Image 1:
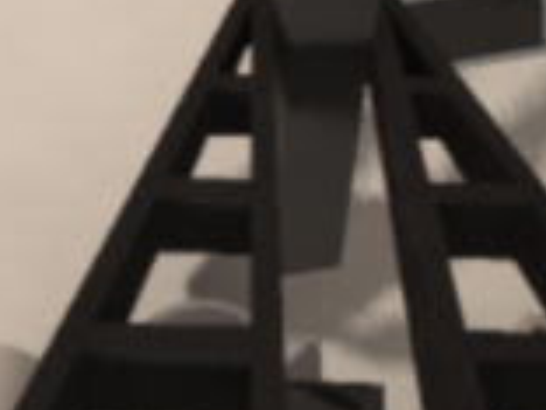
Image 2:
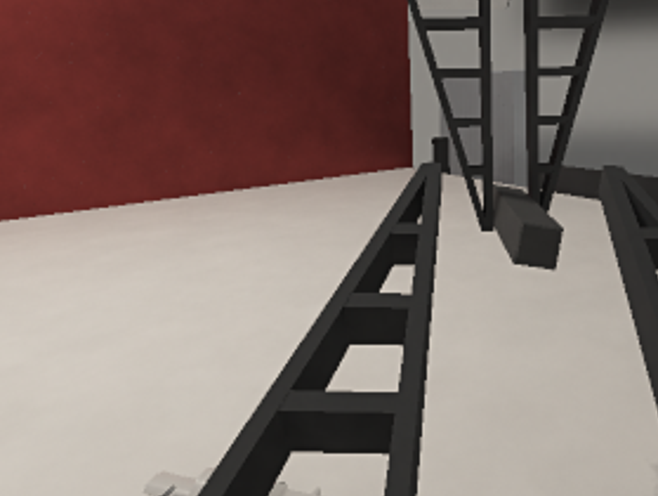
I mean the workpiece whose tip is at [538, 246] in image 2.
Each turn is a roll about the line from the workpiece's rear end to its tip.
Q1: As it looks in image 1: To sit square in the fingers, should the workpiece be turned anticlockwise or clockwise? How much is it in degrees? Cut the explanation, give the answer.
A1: 11.6 deg clockwise
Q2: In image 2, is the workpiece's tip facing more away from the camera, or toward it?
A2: toward
